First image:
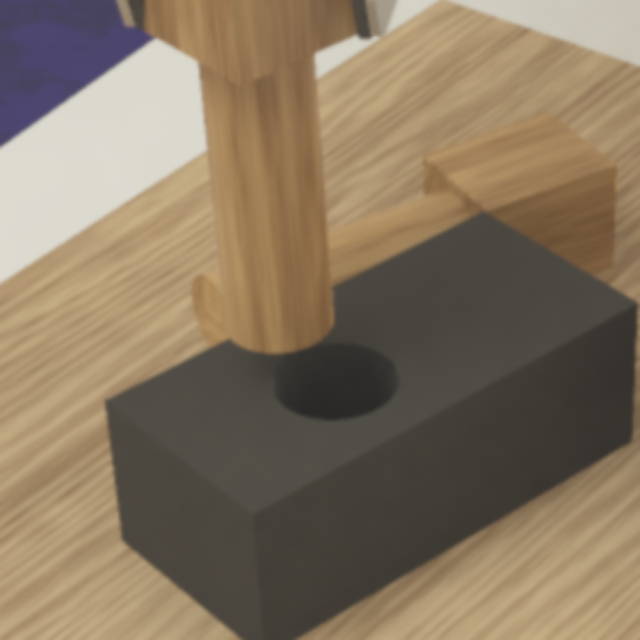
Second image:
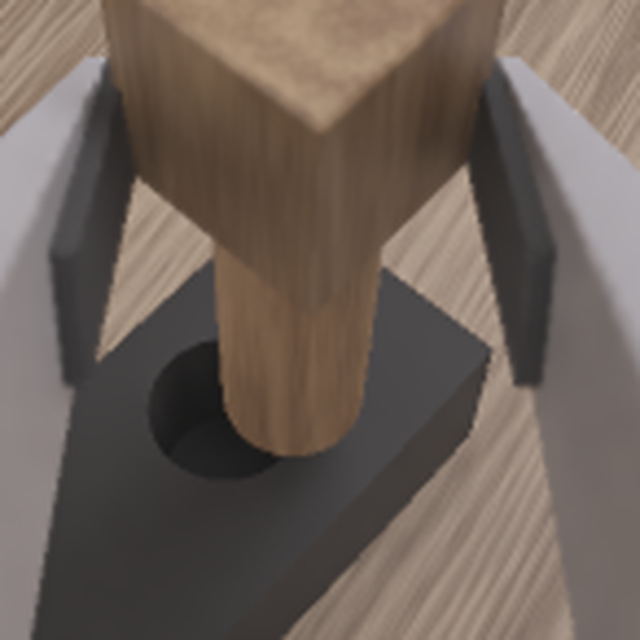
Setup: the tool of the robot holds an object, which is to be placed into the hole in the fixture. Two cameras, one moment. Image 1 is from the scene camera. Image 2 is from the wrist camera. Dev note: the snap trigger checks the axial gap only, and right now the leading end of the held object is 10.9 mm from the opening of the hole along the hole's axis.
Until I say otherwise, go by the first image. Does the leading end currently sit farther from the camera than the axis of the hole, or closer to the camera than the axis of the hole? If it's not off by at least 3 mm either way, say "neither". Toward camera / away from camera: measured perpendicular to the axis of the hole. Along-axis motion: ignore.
farther

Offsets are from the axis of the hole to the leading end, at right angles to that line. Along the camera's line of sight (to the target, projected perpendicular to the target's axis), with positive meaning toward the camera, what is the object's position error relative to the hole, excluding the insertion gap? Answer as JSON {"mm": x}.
{"mm": -4}

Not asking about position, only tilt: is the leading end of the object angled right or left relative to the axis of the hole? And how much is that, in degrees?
right, 1°

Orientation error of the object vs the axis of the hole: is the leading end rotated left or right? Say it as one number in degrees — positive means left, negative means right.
-1
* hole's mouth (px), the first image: (335, 380)
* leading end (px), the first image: (279, 321)
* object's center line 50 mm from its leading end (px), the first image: (258, 76)
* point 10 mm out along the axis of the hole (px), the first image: (332, 336)
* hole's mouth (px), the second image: (225, 408)
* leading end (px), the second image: (293, 391)
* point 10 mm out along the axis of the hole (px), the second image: (222, 379)
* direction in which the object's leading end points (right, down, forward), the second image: [-0.02, 0.56, 0.83]
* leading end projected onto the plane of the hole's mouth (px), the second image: (293, 422)
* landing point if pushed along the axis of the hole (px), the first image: (282, 370)
